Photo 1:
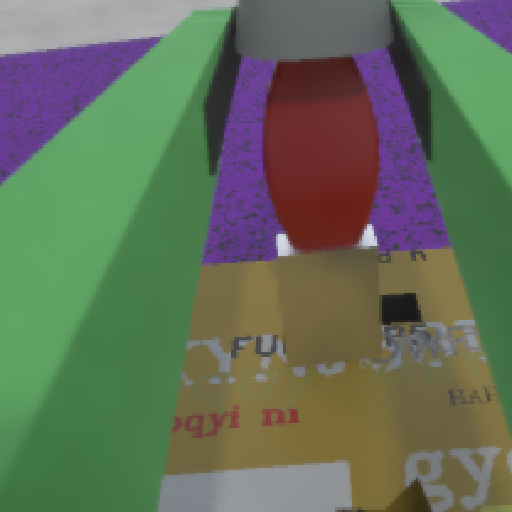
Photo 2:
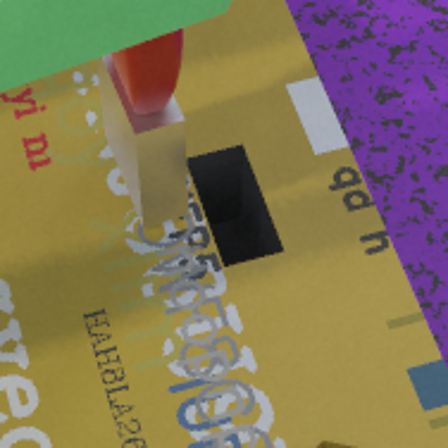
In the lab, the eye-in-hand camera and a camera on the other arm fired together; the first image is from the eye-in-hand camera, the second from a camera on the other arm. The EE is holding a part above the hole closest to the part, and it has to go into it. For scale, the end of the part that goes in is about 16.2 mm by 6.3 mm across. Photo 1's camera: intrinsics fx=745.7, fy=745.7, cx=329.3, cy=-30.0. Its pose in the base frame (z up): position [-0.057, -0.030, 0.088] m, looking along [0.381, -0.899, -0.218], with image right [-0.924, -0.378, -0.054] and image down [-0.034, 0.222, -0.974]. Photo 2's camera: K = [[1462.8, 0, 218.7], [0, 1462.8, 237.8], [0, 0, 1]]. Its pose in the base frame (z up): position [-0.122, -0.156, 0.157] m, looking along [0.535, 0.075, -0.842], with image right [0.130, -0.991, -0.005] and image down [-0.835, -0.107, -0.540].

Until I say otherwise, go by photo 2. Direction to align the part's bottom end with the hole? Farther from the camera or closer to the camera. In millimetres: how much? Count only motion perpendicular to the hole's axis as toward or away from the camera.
4.7 mm closer
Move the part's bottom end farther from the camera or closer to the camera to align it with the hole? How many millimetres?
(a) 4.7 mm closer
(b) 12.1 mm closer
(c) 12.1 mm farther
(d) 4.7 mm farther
a
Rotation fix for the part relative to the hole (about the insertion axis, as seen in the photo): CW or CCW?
CW
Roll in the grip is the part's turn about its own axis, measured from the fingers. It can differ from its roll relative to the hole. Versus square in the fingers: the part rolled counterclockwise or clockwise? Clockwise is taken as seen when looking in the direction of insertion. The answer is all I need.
Counterclockwise
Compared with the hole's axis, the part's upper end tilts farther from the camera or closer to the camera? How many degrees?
0°
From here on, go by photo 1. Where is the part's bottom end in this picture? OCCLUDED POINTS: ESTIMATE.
[332, 349]
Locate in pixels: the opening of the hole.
[370, 310]
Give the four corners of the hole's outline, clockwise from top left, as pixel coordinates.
[321, 299], [416, 292], [423, 321], [322, 329]
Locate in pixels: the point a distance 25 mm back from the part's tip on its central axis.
[324, 218]
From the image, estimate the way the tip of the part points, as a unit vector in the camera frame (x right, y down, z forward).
[0.05, 0.97, 0.22]
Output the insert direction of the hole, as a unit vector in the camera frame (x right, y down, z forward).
[0.05, 0.97, 0.22]
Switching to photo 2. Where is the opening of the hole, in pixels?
[233, 204]
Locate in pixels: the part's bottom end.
[146, 176]
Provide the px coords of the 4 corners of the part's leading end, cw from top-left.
[107, 140], [148, 127], [186, 214], [143, 228]
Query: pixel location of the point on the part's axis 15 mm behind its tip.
[140, 108]
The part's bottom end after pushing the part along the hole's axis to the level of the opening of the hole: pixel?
[146, 178]
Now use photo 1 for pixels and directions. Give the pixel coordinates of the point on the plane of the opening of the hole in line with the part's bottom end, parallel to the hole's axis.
[333, 352]
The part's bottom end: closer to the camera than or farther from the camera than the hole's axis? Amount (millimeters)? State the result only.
10.2 mm closer
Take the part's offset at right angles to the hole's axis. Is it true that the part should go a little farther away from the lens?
Yes
